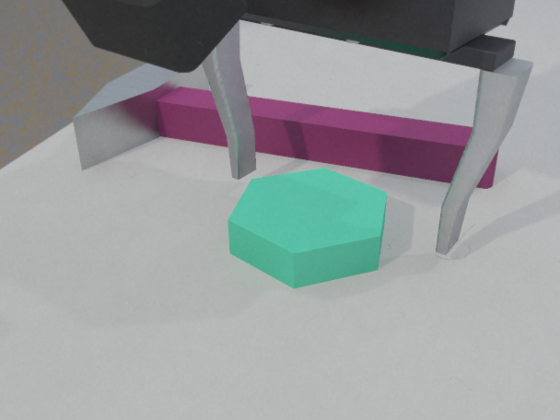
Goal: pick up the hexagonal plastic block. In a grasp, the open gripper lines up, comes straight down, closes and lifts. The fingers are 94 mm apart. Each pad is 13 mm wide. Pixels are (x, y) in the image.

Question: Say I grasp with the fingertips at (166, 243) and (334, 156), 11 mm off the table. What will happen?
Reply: It slips out as the fingers close.
